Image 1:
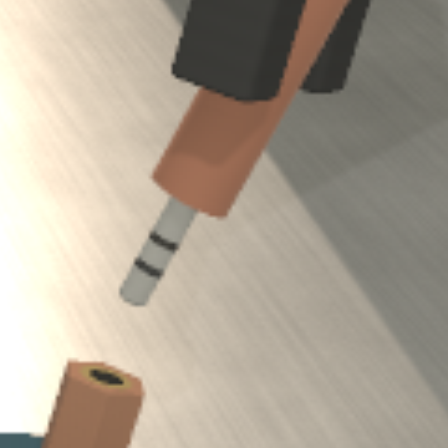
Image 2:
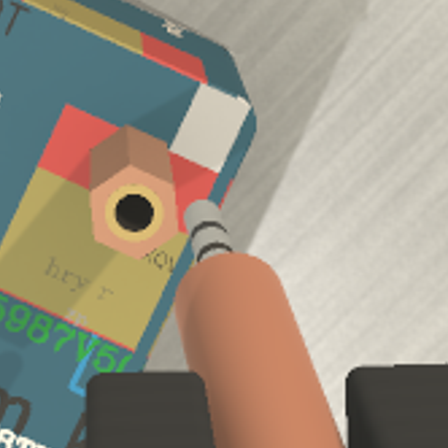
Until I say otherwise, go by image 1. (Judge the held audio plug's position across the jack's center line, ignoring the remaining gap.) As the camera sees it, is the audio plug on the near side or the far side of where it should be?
the far side
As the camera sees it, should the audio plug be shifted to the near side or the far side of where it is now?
the near side
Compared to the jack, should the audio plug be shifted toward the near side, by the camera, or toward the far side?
Toward the near side, 6.9 mm.
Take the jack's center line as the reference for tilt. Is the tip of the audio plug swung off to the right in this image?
No.
